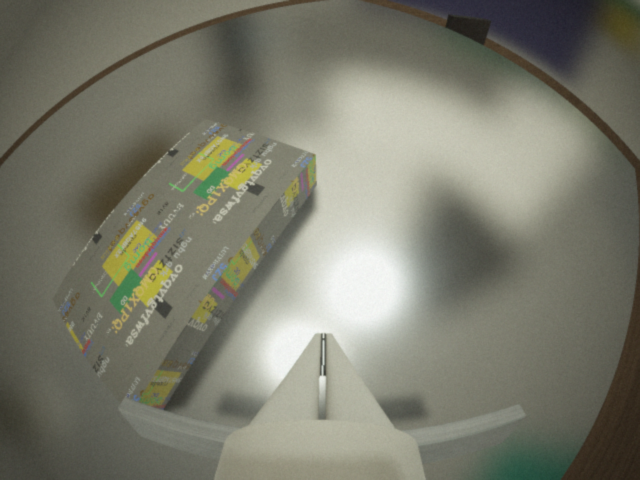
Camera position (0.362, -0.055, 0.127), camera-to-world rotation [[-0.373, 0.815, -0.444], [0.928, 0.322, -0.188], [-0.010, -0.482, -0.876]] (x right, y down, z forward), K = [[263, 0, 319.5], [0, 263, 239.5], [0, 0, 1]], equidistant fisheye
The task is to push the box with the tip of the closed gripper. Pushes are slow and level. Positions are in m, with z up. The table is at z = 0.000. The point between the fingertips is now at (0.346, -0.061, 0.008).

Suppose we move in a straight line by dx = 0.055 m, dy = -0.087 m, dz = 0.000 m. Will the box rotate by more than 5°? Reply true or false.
true
